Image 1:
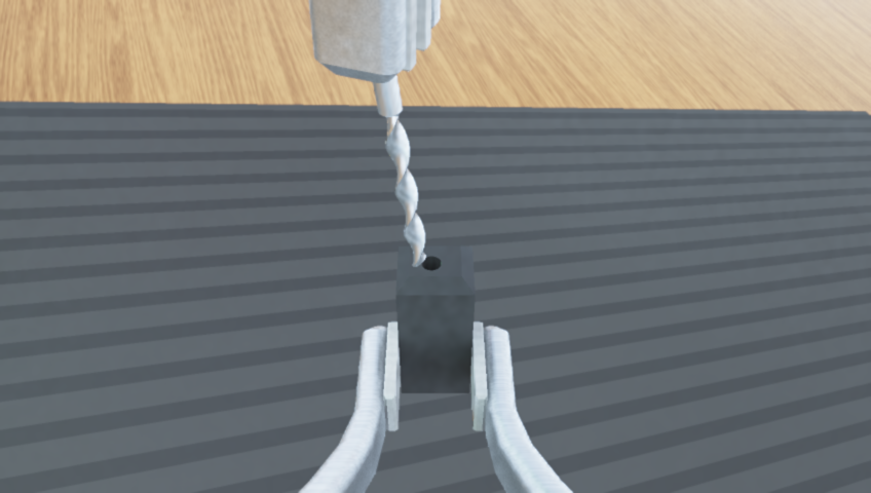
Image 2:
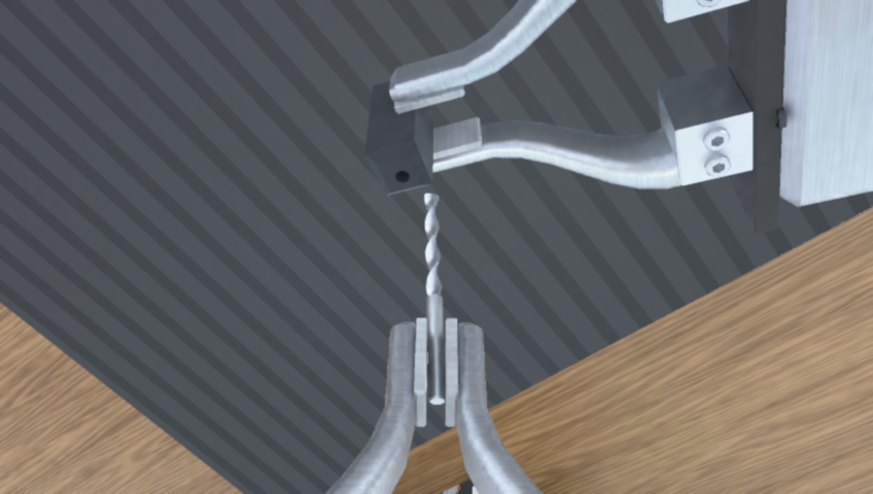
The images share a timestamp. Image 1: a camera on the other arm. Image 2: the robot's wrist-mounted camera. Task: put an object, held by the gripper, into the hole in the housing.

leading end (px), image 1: [419, 260]
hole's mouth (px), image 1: [431, 263]
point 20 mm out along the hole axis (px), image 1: [430, 166]
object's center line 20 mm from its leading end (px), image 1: [398, 153]
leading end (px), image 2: [431, 195]
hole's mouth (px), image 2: [402, 176]
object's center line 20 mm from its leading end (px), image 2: [433, 270]
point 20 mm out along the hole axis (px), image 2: [399, 239]
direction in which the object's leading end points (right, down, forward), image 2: [-0.03, -0.79, 0.62]
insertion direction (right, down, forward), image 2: [0.00, -0.71, 0.71]
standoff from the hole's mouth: 7 mm
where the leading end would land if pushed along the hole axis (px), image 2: [431, 176]
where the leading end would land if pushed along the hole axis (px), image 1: [419, 290]
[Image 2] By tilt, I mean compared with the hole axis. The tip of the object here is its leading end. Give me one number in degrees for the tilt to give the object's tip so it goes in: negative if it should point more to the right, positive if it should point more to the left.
-2°
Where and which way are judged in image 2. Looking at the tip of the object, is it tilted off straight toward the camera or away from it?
Toward
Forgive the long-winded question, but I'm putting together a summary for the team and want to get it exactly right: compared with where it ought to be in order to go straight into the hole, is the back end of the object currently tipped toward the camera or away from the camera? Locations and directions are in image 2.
Away
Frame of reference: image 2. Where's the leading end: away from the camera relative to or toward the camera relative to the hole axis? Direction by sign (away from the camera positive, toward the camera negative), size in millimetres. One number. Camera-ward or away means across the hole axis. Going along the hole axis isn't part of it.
0
